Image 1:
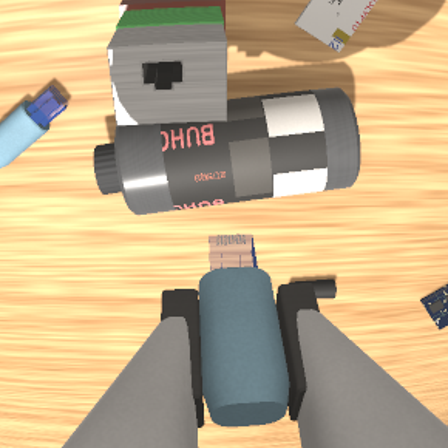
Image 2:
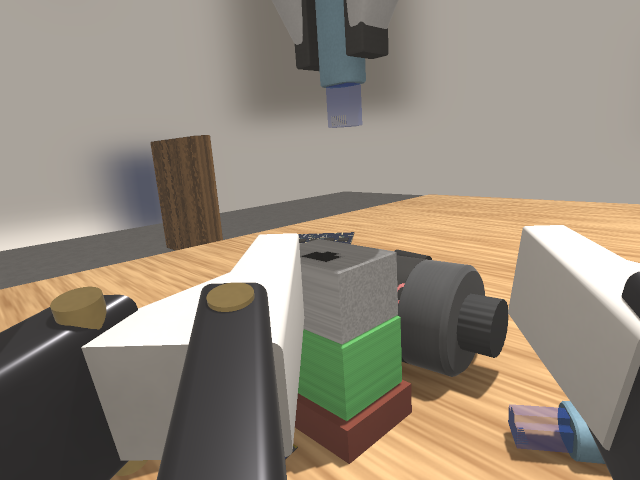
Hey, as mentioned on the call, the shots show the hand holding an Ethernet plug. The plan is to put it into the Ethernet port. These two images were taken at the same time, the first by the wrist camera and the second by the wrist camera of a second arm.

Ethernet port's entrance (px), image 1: (162, 72)
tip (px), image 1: (230, 243)
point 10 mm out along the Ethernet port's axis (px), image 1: (160, 85)
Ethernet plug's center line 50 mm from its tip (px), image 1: (248, 411)
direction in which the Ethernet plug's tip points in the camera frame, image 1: [-0.06, -0.63, 0.78]
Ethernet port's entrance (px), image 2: (320, 256)
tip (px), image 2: (345, 126)
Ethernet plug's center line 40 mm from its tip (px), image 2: (339, 11)
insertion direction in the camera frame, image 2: [0.07, 0.97, 0.22]
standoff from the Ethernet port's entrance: 40.6 mm
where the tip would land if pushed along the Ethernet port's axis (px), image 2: (350, 231)
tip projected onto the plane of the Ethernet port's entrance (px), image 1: (221, 162)
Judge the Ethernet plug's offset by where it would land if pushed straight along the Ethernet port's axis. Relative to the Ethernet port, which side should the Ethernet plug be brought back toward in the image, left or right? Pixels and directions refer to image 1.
Left
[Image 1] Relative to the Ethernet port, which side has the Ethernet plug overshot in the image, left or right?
Right
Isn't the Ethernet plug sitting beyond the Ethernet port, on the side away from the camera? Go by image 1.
Yes
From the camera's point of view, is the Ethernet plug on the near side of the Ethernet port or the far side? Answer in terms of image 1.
The far side.
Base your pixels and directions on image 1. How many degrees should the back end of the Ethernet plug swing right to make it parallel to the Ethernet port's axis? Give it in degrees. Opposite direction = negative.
0
